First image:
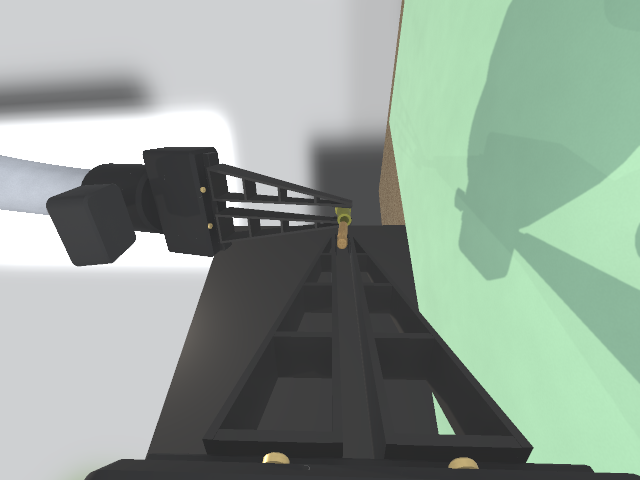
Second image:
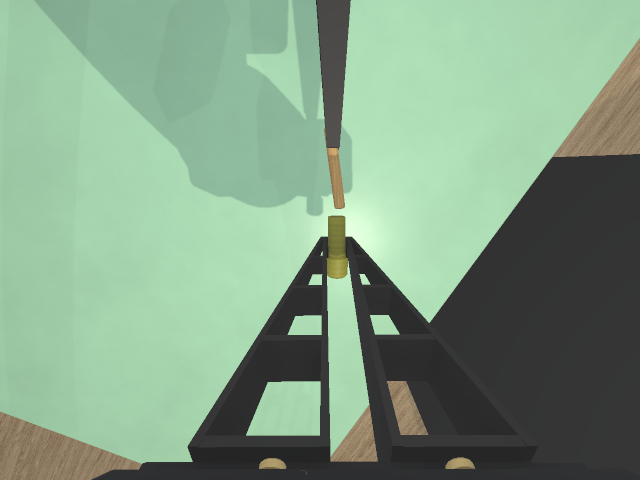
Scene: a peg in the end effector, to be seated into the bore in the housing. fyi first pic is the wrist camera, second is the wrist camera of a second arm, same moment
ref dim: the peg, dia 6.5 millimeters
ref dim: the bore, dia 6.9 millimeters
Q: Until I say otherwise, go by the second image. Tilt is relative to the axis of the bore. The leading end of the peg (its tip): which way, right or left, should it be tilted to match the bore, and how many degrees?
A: Left, 7°
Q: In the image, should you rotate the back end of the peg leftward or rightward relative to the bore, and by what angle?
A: Rightward, 7°
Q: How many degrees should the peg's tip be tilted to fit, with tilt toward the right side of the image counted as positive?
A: -7°
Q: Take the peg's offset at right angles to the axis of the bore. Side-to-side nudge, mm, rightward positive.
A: -2 mm
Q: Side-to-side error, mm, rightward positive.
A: 2 mm
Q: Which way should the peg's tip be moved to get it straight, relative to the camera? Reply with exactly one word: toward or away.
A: toward
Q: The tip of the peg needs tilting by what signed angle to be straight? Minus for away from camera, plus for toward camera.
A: +4°
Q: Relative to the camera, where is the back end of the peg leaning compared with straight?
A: Toward the camera
